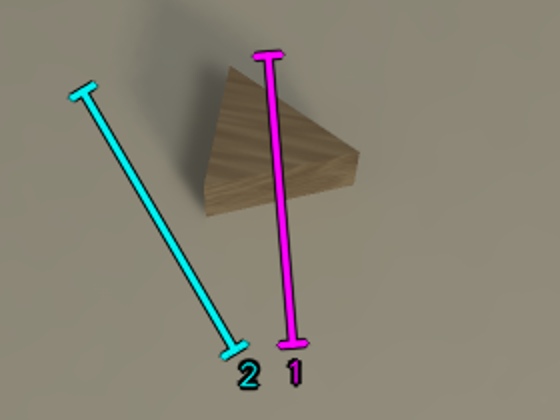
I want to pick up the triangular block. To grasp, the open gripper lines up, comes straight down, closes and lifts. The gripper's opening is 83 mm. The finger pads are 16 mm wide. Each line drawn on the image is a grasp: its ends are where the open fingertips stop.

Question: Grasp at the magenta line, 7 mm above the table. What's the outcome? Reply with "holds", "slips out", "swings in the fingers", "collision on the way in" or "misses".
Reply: holds
